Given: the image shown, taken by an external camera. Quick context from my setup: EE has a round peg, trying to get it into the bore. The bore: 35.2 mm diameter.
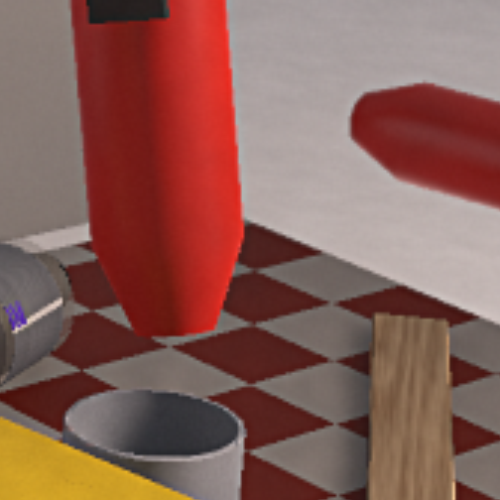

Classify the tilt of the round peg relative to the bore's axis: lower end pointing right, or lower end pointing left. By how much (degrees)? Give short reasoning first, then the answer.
Lower end at (175, 331)
50 mm back along its center line: (155, 91)
If it were straight, that would be at (193, 101)
The difference has a component of 38.9 px left
At about 4.91 px/mm, that's 38.9 / 4.91 = 7.9 mm
Its tail end leans asin(7.9 / 50) = 9° that way, so its lower end points right
Final answer: right, 9 degrees
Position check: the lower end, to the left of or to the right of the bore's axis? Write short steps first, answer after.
Lower end at (175, 331), bore at (154, 423)
Gap along the axis ≈ 17.2 mm
Pushed straight in, it lands at (169, 407)
Its miss has a component of 13.0 px right
Scale that way ≈ 4.79 px/mm
Offset = 13.0 / 4.79 = 2.7 mm
Final answer: right
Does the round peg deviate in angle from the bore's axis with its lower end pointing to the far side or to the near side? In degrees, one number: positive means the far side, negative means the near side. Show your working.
If it were straight, the round peg would be seen about 69° from end-on
It's seen about 82° from end-on
Its tail end leans 82 - 69 = 13° to the far side, so its lower end points to the near side
Final answer: -13
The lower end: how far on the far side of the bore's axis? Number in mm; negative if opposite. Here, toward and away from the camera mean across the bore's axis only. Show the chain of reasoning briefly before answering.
Lower end at (175, 331), bore at (154, 423)
Gap along the axis ≈ 17.2 mm
Pushed straight in, it lands at (169, 407)
Its miss has a component of 16.9 px to the far side
Scale that way ≈ 1.85 px/mm
Offset = 16.9 / 1.85 = 9.1 mm
Final answer: 9.1
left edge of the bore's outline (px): (70, 416)
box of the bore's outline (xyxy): [70, 390, 239, 457]
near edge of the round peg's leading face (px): (173, 336)
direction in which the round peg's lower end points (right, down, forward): [0.07, 0.99, 0.14]
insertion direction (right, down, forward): [-0.10, 0.93, 0.36]
